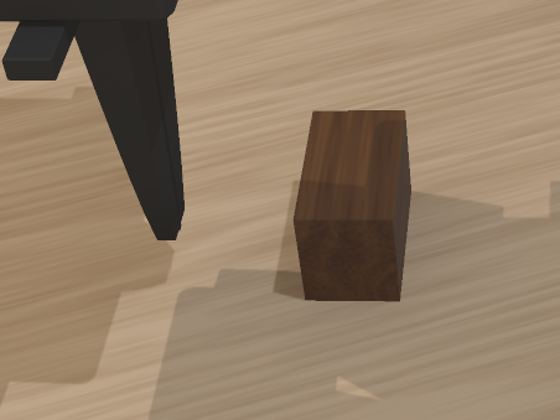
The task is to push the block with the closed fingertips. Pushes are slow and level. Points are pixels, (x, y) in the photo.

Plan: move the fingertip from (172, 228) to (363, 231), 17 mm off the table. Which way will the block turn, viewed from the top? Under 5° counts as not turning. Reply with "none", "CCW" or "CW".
CCW
